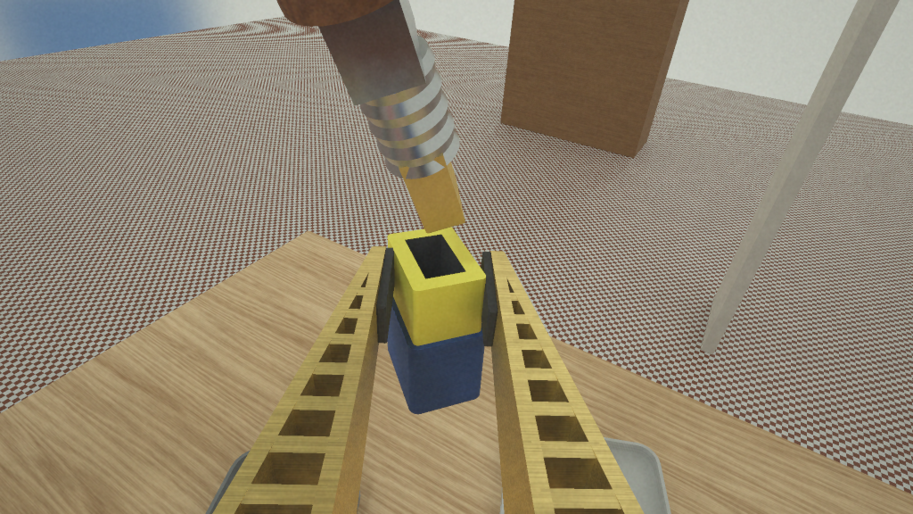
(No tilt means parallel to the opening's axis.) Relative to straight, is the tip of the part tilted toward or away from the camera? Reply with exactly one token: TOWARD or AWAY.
AWAY
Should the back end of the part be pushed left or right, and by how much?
Right, 17°
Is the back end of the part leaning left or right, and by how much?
Left, 17°
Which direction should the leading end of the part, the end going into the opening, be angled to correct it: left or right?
left
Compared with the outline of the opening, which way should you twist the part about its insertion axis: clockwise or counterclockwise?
Twist it counterclockwise.
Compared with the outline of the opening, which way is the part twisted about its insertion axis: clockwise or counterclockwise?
It's twisted clockwise.
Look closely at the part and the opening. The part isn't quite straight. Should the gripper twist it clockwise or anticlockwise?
anticlockwise
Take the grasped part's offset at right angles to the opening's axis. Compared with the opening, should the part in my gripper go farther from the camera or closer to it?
It should go farther from the camera.
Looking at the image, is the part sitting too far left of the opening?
No
